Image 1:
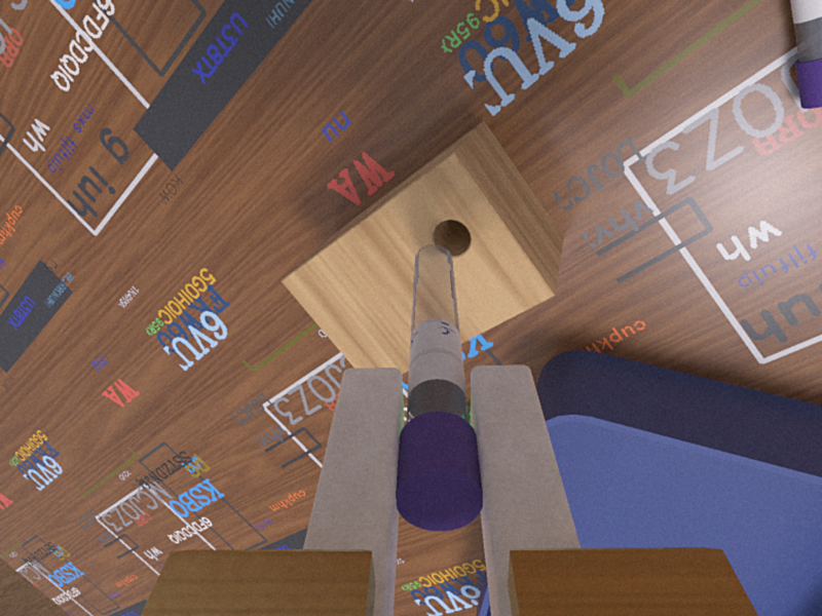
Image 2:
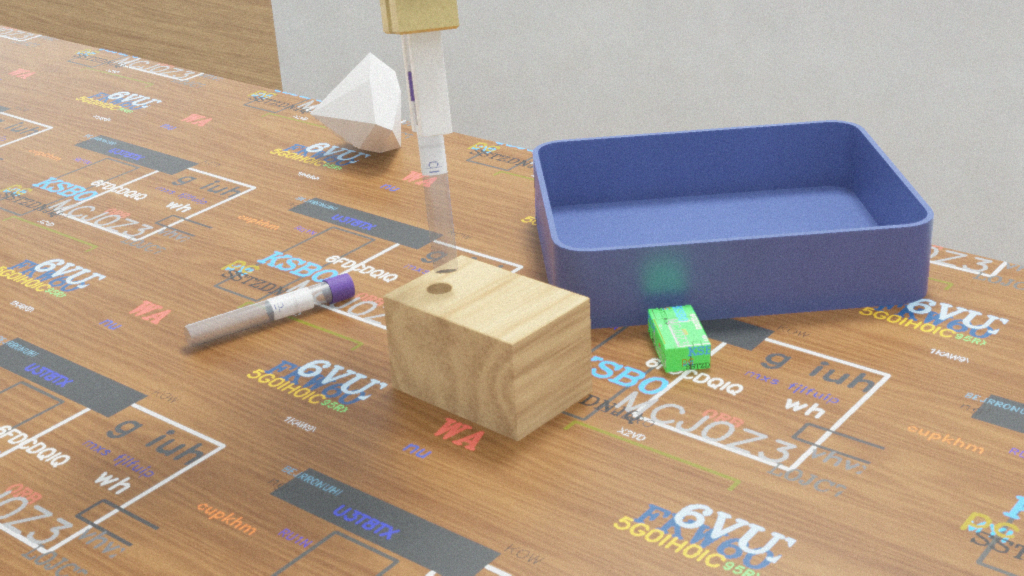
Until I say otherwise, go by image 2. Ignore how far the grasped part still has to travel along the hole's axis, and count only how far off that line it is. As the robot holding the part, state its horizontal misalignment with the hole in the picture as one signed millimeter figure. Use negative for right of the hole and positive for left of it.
-3.2 mm

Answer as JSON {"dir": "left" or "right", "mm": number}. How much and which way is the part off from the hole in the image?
{"dir": "right", "mm": 3.2}

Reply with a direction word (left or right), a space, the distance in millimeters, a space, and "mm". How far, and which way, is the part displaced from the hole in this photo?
right 3.2 mm

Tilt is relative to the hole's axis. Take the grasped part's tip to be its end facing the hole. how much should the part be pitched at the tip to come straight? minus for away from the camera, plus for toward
-15°

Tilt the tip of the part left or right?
Left

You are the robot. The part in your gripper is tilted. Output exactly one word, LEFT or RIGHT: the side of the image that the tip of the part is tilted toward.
RIGHT

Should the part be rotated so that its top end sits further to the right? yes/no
yes

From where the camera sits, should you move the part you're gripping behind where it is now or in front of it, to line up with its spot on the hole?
Behind

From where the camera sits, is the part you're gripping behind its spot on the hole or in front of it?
In front
